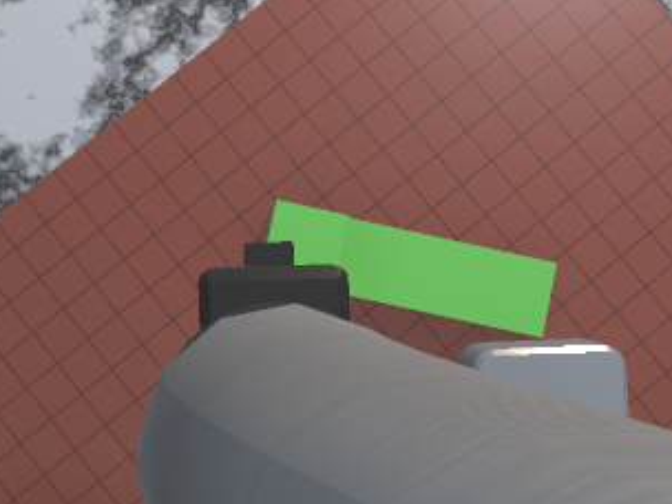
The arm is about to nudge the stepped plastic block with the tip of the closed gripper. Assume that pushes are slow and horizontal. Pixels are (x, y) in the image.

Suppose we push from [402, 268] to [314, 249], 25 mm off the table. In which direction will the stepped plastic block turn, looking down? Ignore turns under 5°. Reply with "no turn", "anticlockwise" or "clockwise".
no turn

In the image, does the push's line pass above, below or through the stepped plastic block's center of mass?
Through it

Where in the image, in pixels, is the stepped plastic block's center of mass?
[364, 259]

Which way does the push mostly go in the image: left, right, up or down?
left
